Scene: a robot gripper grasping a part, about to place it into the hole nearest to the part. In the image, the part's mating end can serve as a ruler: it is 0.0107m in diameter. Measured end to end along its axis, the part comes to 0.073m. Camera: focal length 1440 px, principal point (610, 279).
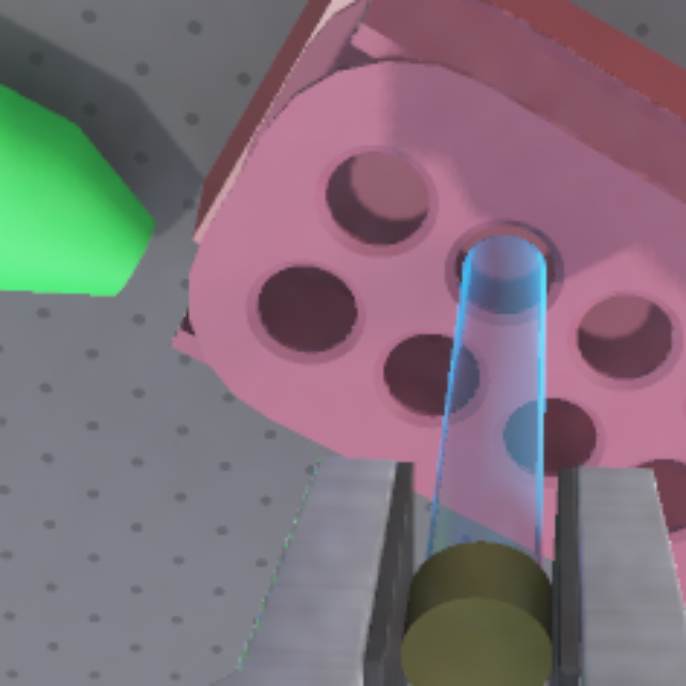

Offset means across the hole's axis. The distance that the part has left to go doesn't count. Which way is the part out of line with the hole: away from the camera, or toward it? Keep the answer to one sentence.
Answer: It is out of line toward the camera.

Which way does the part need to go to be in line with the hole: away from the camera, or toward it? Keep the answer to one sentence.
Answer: It needs to go away from the camera.

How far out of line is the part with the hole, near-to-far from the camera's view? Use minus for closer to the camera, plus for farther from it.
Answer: -0.8 mm
